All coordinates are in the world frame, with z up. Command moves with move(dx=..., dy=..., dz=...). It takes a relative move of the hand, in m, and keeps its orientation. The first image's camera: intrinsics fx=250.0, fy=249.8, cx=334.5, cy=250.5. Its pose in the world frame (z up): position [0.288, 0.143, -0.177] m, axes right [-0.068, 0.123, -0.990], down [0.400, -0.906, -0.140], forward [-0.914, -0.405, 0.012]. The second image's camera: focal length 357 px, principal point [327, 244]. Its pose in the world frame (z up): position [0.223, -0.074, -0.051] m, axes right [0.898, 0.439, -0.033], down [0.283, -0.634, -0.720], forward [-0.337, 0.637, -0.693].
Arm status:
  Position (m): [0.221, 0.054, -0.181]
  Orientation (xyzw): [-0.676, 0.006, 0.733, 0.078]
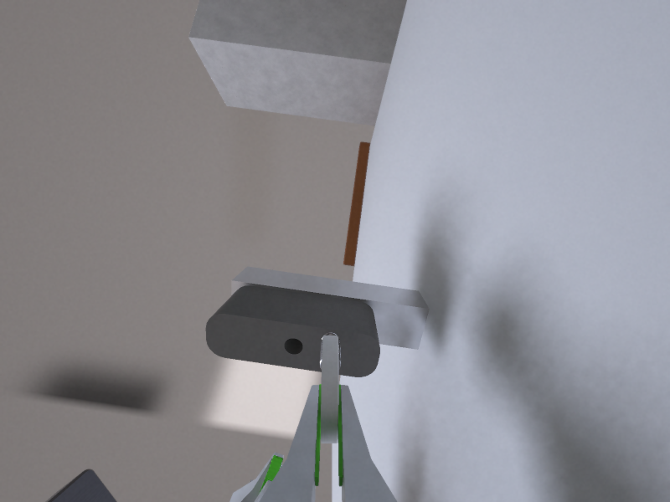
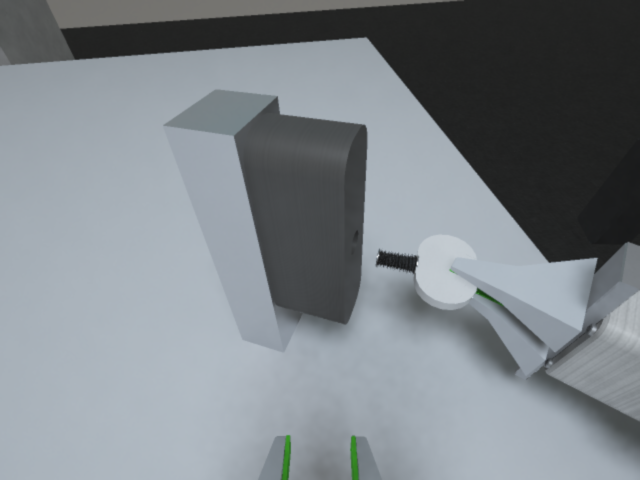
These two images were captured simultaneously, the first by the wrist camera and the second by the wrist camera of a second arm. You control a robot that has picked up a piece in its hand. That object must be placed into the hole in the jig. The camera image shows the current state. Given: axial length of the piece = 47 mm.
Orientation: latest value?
[-0.676, 0.006, 0.733, 0.078]
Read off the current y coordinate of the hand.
0.054
